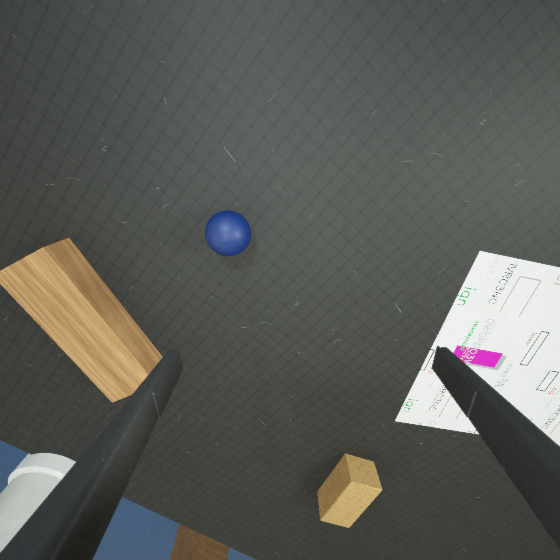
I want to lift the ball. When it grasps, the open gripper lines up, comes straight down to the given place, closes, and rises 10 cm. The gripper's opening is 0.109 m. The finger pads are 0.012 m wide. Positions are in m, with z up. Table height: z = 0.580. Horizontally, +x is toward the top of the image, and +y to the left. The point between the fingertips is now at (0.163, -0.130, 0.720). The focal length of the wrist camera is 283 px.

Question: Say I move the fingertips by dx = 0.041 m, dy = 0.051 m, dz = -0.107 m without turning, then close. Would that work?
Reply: No

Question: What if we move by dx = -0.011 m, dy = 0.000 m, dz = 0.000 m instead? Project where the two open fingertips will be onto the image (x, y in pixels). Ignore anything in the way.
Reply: (184, 377) and (428, 376)

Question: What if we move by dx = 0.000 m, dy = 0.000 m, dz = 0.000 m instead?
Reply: (181, 358) and (434, 356)

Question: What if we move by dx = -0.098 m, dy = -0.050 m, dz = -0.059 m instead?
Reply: (290, 412) and (434, 411)
